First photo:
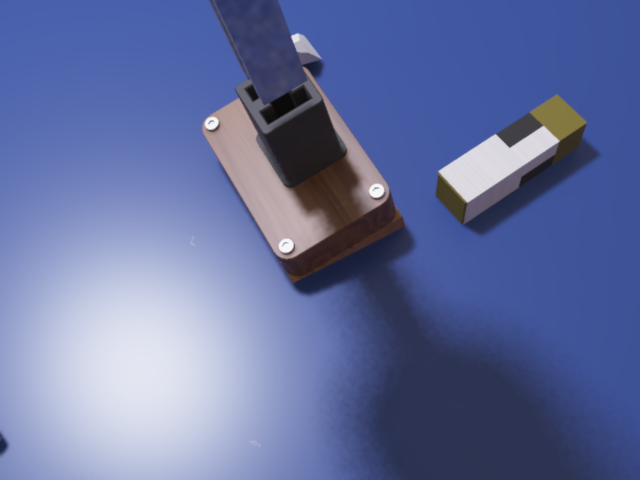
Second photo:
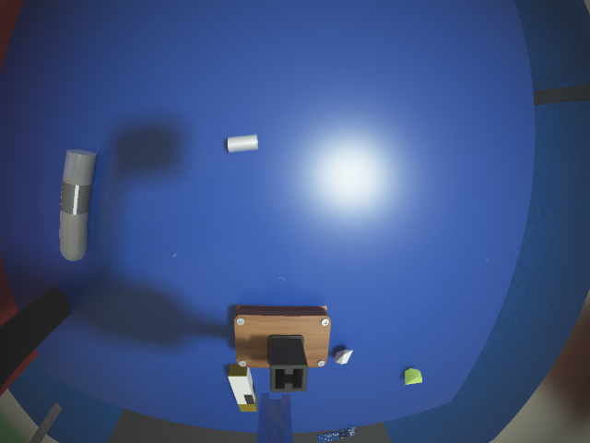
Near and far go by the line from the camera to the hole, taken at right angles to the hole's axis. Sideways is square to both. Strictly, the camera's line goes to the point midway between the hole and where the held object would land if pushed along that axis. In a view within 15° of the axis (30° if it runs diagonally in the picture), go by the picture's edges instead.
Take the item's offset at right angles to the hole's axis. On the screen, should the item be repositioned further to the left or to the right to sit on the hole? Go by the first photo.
It should be repositioned further to the left.
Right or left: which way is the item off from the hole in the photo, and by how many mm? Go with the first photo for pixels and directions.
Right, 1.5 mm
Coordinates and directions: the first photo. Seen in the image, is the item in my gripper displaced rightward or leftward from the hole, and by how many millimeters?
Rightward, 1.5 mm
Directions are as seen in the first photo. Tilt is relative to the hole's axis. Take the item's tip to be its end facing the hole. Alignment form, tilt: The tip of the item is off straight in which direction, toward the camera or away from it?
The tip is off straight by 2° away from the camera.
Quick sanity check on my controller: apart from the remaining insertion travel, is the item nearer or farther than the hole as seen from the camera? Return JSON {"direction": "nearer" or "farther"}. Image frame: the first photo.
{"direction": "nearer"}
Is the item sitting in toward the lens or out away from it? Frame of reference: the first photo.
in
